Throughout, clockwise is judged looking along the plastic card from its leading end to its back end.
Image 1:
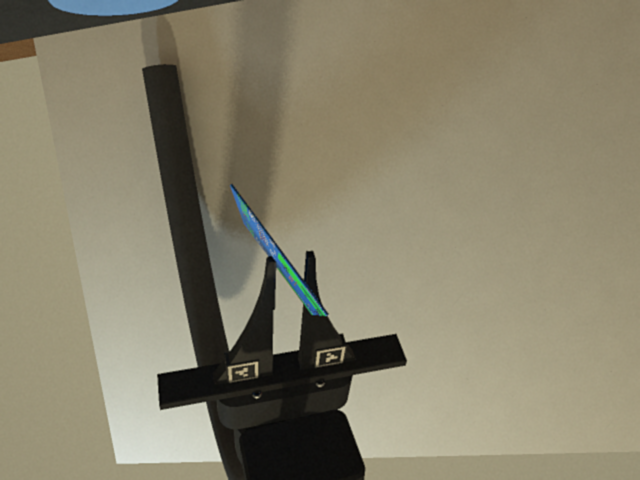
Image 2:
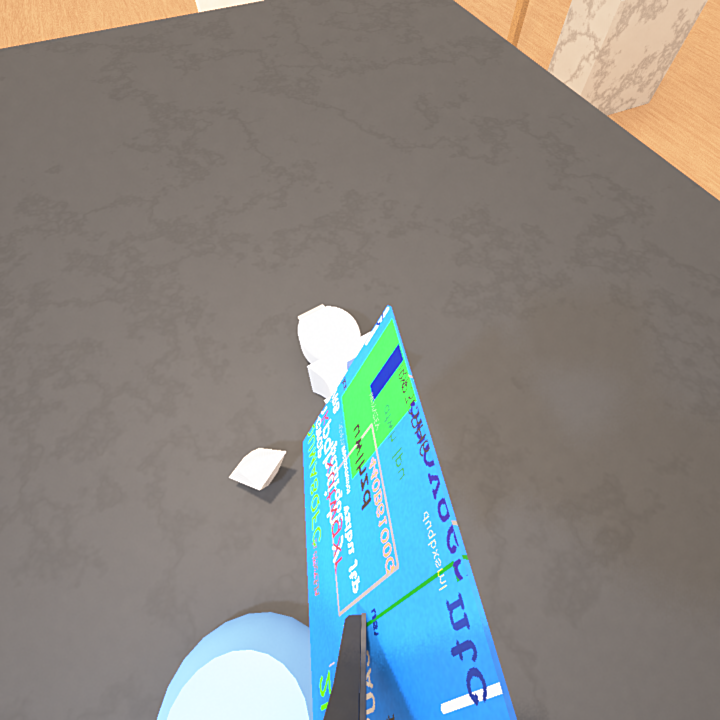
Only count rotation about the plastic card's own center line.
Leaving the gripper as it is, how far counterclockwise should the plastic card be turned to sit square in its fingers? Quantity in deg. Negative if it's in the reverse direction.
-28

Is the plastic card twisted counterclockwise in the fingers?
Yes
